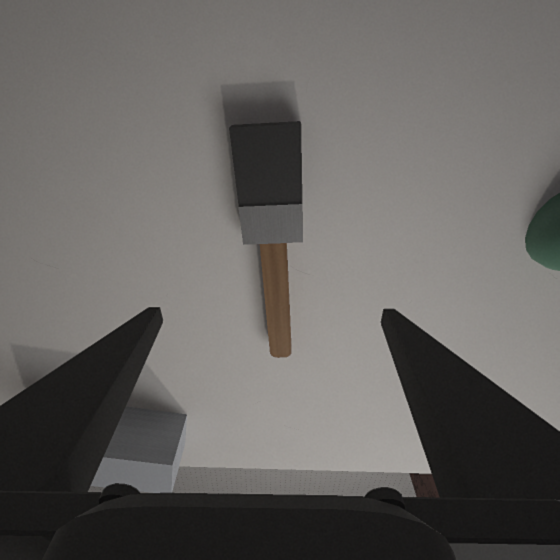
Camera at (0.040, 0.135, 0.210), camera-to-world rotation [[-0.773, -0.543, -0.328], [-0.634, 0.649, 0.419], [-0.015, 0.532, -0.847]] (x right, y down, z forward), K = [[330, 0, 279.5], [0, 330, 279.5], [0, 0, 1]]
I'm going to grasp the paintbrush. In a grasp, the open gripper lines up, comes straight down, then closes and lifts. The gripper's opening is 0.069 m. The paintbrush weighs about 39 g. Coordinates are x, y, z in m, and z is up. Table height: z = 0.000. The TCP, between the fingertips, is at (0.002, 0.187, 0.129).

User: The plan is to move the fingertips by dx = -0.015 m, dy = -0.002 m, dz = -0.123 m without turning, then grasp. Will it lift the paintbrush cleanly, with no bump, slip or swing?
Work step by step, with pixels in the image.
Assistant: Open fingertips: (245, 205) and (353, 206)
Their height above the table: 0.006 m
Way in: a finger hits the paintbrush at (240, 212).
Answer: No

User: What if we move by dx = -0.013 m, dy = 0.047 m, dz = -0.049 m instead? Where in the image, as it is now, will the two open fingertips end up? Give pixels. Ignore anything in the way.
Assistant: (171, 323) and (305, 324)

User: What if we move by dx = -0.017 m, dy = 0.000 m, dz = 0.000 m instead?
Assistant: (208, 340) and (417, 342)
